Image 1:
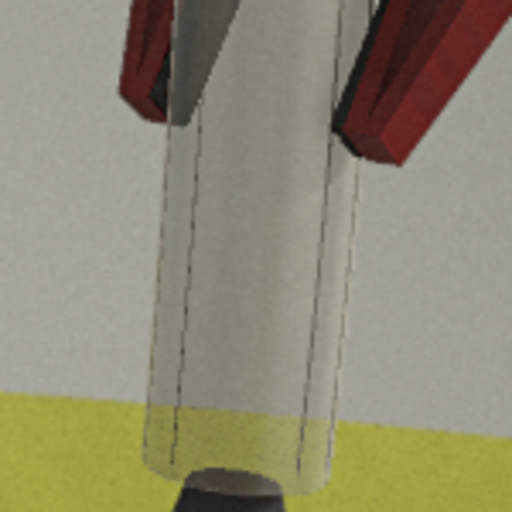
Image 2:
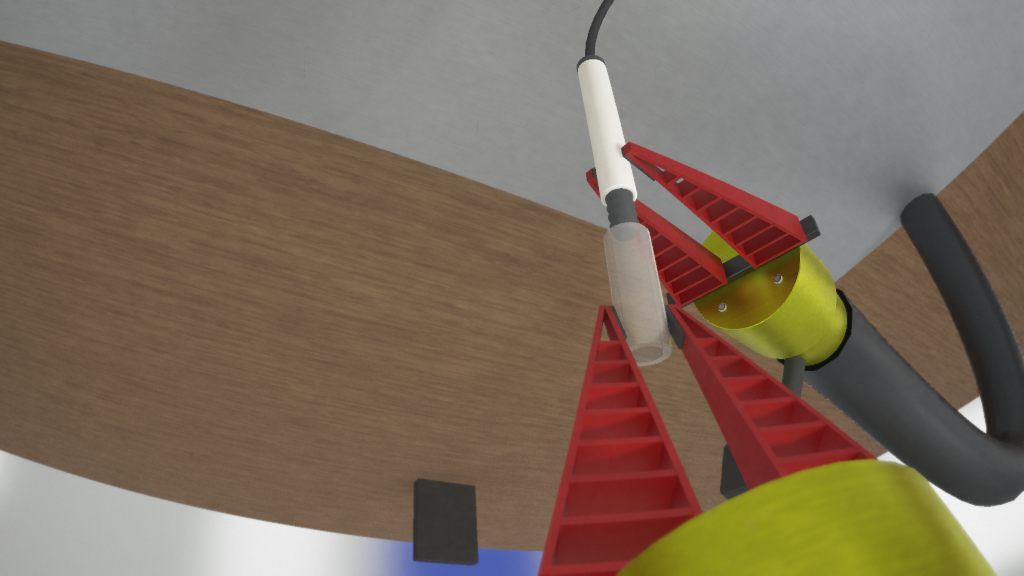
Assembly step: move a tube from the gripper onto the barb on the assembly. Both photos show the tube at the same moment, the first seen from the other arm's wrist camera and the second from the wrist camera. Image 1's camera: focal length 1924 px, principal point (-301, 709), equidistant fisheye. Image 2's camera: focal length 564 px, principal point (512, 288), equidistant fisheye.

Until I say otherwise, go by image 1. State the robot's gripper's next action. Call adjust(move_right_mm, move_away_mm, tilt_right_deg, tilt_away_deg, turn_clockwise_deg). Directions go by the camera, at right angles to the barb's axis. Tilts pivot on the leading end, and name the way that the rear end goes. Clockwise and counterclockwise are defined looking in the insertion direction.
adjust(0.1, -0.1, 0, 0, 0)
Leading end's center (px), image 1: (235, 469)
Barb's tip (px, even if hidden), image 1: (234, 482)
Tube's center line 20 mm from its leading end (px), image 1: (256, 245)
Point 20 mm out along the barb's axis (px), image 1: (256, 259)
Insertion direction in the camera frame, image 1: [-0.01, 0.91, 0.41]
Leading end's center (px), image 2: (626, 236)
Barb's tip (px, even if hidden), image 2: (626, 234)
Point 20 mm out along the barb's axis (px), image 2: (634, 280)
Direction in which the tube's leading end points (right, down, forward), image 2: [-0.02, -0.83, 0.55]
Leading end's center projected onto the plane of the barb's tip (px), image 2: (625, 234)
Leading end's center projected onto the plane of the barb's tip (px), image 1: (233, 482)
